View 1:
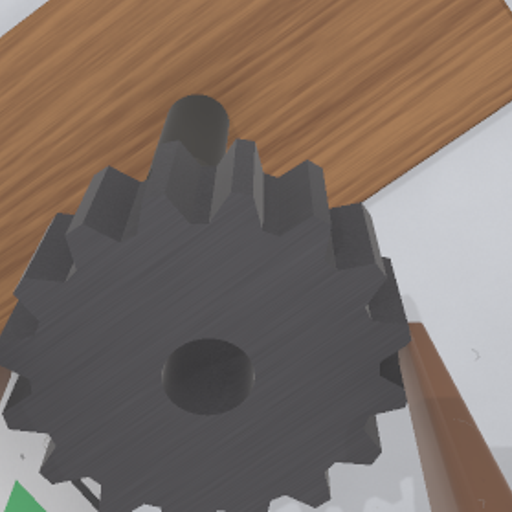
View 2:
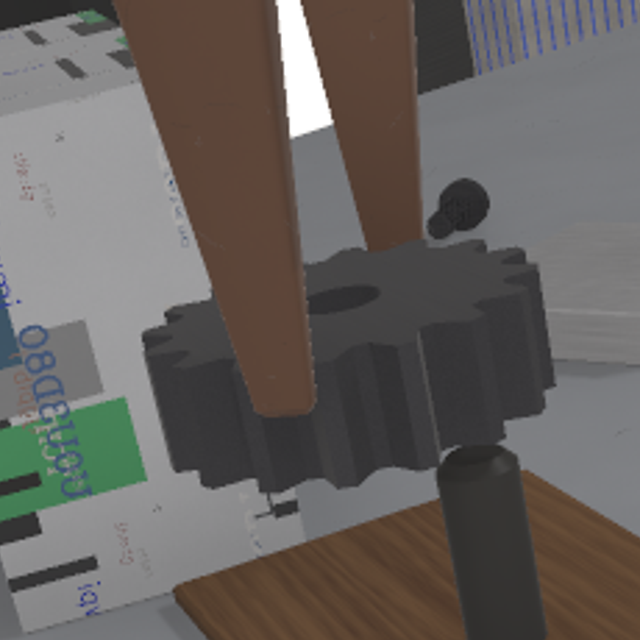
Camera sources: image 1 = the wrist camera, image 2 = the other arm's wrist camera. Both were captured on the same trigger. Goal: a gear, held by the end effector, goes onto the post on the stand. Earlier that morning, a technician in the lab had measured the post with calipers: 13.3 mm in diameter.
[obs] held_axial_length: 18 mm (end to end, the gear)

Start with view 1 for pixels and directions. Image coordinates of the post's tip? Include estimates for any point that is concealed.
x=181, y=194
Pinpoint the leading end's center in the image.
x=216, y=303
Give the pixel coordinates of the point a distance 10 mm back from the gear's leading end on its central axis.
x=212, y=341
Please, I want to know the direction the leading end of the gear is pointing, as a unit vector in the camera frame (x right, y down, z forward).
[-0.08, -0.31, 0.95]
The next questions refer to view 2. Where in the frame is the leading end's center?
x=360, y=415
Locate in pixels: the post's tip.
x=474, y=453
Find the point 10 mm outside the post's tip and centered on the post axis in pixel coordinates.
x=463, y=393
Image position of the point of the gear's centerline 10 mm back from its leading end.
x=348, y=353
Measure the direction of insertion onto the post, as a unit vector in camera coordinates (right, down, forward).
[0.19, 0.88, 0.44]
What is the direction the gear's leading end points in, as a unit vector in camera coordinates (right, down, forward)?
[0.19, 0.88, 0.44]
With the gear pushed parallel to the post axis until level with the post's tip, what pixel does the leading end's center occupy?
x=373, y=476
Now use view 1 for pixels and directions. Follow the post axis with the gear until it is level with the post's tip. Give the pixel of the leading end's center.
x=219, y=269
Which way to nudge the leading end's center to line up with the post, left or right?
left
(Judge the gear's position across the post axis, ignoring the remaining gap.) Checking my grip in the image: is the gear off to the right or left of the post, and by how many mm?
Right, 8.6 mm
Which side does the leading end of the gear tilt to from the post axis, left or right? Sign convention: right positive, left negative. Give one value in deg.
0
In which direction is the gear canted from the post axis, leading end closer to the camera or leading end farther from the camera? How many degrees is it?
0 degrees
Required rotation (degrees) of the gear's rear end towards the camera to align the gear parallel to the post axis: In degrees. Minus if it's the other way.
0
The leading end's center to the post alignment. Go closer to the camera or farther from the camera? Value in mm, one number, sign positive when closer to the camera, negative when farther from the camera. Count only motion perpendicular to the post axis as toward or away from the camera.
13.8
